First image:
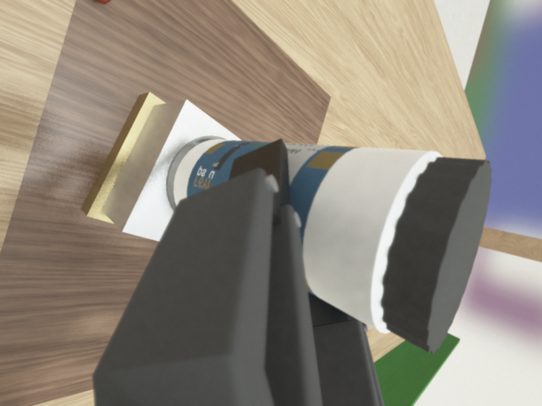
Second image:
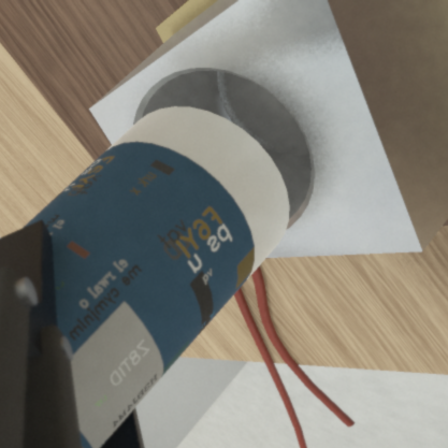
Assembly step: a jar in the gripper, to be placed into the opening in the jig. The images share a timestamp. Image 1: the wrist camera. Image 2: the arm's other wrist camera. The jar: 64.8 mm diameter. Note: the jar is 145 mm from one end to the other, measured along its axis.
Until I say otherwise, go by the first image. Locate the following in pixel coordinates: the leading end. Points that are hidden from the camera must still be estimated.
[217, 186]
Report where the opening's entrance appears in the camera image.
[212, 183]
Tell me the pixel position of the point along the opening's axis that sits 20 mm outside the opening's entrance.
[228, 188]
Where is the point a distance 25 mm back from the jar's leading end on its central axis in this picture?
[238, 192]
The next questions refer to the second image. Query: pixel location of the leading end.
[198, 190]
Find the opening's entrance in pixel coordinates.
[210, 166]
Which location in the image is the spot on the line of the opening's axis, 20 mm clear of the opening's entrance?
[175, 201]
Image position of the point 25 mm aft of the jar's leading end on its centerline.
[153, 235]
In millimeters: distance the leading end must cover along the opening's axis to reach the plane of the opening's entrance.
10.8 mm
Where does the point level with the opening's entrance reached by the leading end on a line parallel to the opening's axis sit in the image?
[216, 172]
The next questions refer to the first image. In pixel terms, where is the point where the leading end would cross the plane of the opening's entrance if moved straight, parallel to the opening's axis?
[209, 183]
